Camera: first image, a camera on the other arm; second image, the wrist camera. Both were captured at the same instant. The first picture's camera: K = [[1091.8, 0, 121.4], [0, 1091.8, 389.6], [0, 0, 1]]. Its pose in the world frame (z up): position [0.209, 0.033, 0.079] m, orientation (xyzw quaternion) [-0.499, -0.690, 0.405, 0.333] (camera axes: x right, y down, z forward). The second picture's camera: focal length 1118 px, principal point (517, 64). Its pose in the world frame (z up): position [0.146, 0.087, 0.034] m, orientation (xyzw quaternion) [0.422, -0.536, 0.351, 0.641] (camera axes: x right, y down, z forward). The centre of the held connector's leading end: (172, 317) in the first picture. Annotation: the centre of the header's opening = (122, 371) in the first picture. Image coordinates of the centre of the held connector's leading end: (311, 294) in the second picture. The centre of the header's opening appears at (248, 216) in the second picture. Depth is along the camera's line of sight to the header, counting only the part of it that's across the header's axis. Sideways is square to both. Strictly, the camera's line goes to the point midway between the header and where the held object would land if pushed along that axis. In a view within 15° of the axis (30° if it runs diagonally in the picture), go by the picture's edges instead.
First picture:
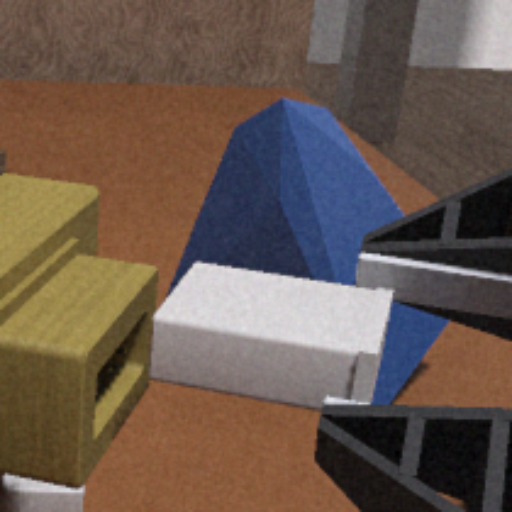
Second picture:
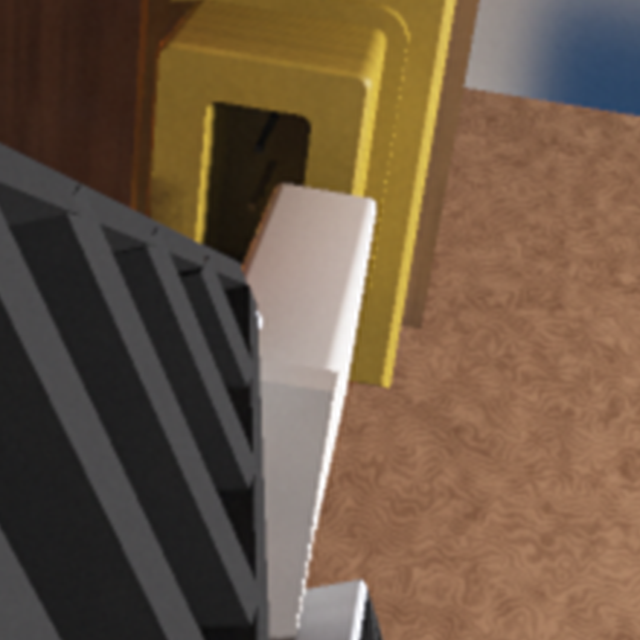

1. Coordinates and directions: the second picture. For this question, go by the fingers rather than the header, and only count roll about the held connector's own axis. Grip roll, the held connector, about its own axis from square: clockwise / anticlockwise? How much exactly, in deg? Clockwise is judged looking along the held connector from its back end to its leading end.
clockwise, 24 degrees
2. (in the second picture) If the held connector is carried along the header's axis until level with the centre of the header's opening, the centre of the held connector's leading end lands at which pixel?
(320, 262)
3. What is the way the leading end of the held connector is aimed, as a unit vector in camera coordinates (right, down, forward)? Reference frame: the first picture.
[-0.95, -0.18, 0.24]
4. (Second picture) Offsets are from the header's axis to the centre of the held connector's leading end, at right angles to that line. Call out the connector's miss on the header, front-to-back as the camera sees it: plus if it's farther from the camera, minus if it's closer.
+2.2 mm
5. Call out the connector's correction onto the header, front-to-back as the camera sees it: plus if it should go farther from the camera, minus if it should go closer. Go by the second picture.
-2.2 mm
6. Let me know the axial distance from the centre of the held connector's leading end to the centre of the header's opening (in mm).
5.0 mm
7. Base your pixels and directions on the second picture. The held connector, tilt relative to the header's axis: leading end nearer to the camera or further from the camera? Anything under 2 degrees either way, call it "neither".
neither
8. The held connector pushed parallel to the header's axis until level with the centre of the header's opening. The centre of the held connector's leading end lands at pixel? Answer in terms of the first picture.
(133, 311)
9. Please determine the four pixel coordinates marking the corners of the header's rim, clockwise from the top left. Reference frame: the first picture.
(148, 308), (143, 369), (93, 442), (96, 373)
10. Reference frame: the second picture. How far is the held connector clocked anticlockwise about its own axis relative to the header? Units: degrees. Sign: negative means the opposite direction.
-1
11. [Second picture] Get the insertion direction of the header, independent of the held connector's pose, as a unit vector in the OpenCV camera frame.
[0.00, -0.38, 0.92]
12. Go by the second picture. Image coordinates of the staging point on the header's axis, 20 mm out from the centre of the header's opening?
(187, 357)
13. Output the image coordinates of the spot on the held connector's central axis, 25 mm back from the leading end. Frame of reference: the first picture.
(375, 352)
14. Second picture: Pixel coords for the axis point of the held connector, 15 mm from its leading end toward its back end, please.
(276, 410)
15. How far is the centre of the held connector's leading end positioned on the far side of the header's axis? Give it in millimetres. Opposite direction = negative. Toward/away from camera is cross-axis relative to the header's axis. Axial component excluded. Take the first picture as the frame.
+0.4
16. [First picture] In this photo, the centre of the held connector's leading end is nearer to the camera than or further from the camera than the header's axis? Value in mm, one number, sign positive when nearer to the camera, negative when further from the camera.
-0.4
